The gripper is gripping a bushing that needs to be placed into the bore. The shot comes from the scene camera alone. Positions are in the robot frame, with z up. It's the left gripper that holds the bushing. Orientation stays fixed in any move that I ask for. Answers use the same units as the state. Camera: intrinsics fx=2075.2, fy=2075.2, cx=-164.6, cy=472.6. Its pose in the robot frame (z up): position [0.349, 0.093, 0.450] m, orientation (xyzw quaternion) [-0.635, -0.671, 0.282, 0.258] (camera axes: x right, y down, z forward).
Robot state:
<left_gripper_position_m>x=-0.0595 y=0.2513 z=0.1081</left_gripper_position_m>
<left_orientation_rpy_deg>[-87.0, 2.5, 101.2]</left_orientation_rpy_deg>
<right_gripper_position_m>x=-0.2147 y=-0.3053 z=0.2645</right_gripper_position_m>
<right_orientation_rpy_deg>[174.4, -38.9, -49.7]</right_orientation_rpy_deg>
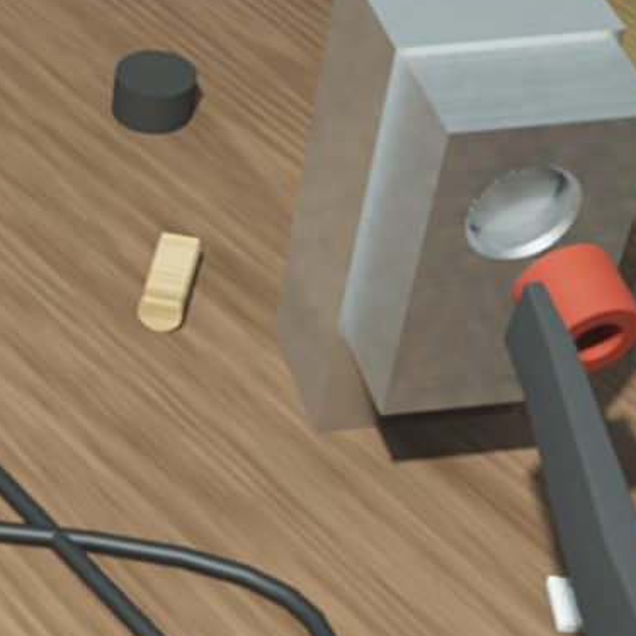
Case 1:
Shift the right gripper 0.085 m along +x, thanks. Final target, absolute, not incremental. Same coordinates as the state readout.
x=-0.1297 y=-0.3053 z=0.2645
